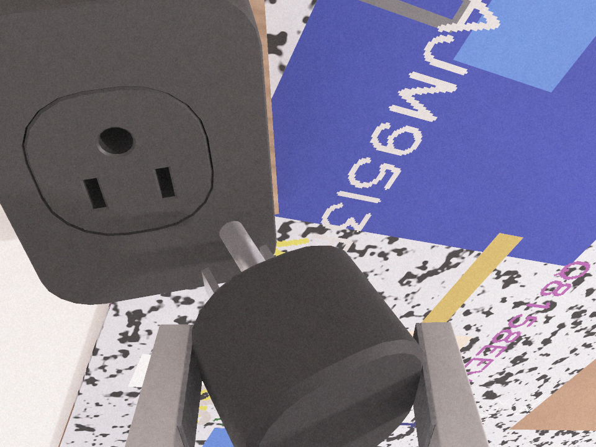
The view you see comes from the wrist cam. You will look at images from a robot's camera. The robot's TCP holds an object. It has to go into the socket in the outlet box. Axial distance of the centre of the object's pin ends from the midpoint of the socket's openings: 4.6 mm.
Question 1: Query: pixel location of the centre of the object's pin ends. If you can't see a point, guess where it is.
(232, 249)
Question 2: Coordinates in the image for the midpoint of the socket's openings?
(123, 168)
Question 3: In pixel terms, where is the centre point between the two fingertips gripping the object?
(305, 344)
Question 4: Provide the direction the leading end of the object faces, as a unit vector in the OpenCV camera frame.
[-0.47, -0.63, 0.62]
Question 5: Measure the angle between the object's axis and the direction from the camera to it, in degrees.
50°
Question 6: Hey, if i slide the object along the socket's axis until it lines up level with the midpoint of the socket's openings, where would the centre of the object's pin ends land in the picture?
(229, 232)
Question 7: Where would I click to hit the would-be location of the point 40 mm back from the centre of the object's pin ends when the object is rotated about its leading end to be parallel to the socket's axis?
(266, 438)
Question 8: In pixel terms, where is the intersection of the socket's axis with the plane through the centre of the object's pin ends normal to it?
(124, 186)
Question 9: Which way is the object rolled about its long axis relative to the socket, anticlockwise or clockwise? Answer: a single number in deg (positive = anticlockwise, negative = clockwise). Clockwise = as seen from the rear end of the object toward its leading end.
-1
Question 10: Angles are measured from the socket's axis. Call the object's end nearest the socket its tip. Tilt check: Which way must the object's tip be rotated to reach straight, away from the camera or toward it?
The tip must be rotated 2° toward the camera.
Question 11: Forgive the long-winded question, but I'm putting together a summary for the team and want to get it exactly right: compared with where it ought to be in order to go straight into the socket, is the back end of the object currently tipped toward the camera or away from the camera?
Toward
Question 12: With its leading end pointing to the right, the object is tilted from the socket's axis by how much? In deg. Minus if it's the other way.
-16
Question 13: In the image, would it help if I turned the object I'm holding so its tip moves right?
Yes
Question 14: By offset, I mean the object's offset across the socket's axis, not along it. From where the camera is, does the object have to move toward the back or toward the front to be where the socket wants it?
front
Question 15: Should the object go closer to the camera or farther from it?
Closer
